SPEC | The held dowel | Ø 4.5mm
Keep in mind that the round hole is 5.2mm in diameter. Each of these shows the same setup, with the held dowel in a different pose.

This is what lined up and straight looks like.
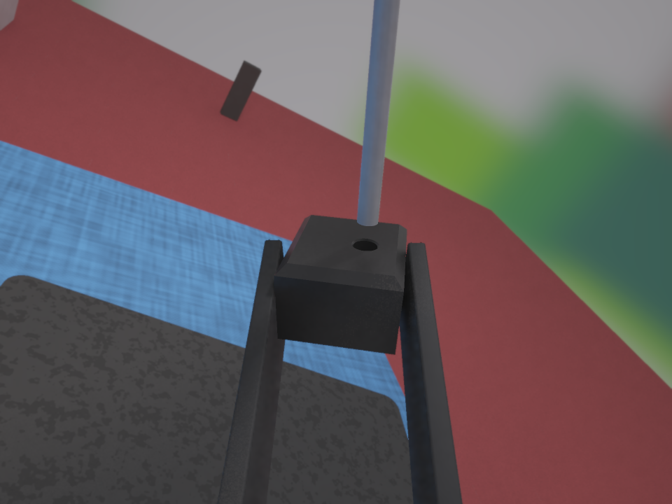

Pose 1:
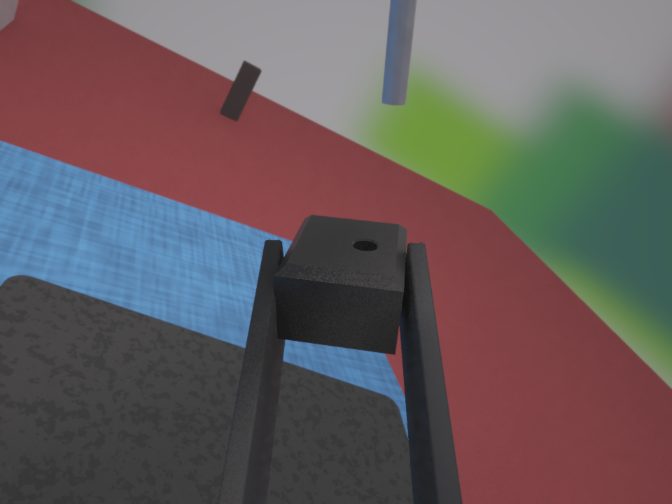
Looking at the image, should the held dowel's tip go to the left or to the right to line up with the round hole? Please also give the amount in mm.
2.9 mm left

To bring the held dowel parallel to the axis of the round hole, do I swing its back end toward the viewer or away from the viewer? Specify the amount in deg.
1° toward

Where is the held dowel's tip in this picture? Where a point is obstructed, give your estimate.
(393, 103)

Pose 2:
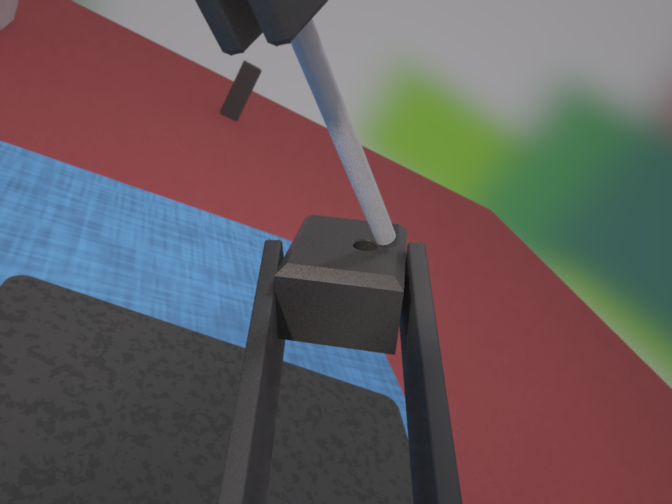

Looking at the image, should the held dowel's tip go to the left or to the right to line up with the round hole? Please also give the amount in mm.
4.2 mm left

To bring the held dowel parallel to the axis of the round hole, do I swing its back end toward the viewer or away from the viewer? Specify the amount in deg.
19° away

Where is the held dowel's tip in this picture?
(385, 237)

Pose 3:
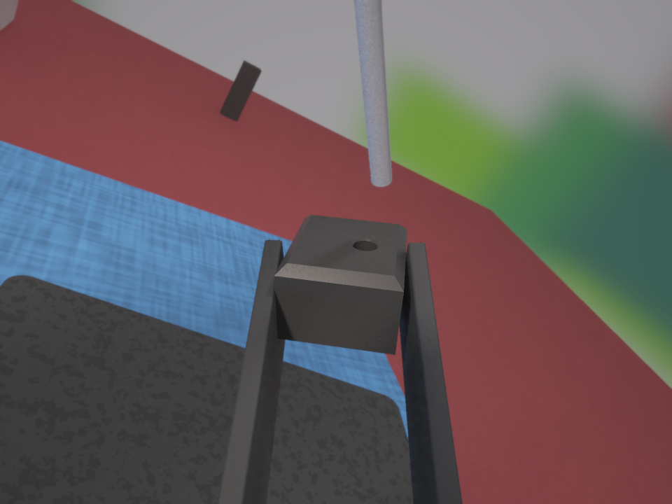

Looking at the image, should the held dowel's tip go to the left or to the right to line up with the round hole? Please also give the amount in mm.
2.2 mm left

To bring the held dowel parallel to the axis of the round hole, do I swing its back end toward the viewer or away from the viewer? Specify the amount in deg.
19° away

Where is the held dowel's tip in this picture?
(381, 180)

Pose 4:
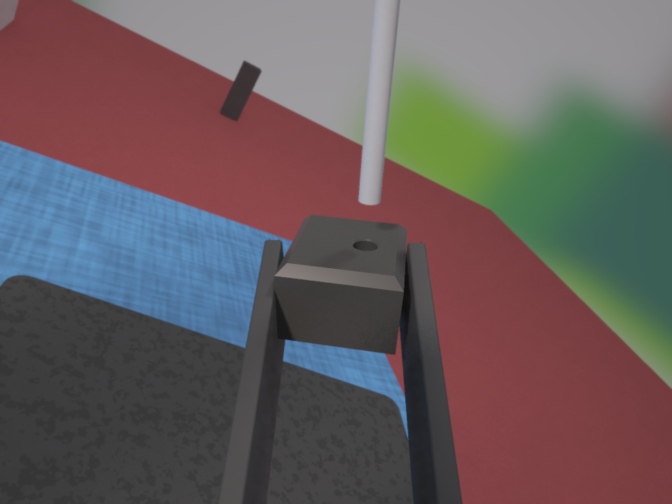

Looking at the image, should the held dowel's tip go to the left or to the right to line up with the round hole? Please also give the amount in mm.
0.0 mm

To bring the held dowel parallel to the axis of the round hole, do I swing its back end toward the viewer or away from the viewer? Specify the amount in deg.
0°

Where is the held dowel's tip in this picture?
(369, 200)

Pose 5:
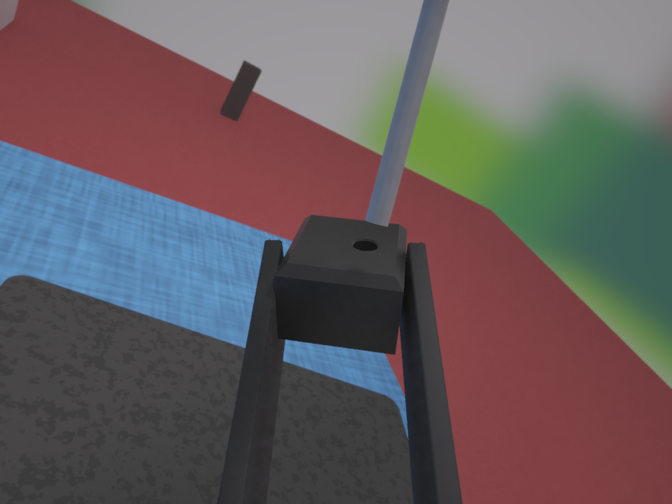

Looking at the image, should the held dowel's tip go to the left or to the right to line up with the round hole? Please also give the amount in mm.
1.8 mm left

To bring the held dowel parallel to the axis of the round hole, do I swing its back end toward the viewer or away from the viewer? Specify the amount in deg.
19° toward

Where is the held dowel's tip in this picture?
(376, 223)
